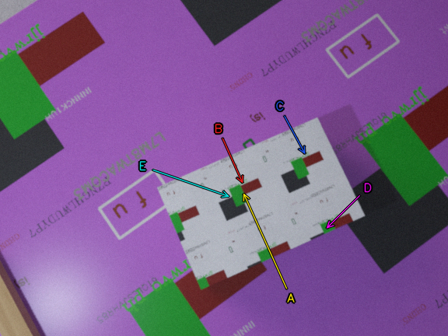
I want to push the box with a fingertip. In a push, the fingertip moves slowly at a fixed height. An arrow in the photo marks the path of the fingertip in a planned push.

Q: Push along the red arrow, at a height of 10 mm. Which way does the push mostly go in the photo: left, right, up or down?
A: down

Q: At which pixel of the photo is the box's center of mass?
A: (256, 203)

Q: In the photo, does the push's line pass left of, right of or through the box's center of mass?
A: Through it

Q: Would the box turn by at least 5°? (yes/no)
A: no
